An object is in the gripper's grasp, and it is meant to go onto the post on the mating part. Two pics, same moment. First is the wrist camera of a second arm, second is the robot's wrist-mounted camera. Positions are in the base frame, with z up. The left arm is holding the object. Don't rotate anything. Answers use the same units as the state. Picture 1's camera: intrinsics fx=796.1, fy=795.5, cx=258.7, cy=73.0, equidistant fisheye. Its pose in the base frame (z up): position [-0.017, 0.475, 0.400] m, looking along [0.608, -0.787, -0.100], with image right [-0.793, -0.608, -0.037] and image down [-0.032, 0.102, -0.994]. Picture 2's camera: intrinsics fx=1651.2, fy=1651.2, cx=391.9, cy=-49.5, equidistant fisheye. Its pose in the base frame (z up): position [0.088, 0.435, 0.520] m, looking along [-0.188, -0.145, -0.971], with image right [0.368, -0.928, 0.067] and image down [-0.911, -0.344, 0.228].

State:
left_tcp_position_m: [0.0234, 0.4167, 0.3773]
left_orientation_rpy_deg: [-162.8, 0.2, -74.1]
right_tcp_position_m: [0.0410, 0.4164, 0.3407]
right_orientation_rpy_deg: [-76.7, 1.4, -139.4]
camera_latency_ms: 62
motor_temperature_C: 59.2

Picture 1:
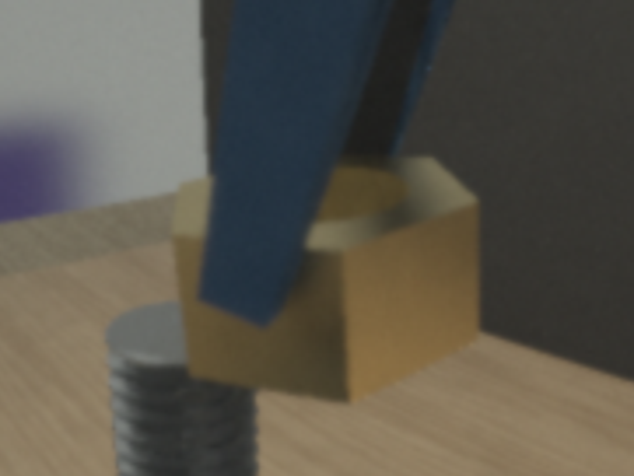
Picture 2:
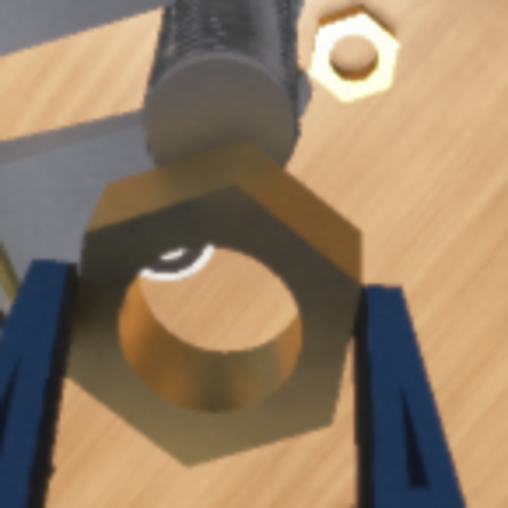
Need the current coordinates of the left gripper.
[0.0234, 0.4167, 0.3773]

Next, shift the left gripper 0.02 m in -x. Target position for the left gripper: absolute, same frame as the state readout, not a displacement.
[0.0034, 0.4167, 0.3773]
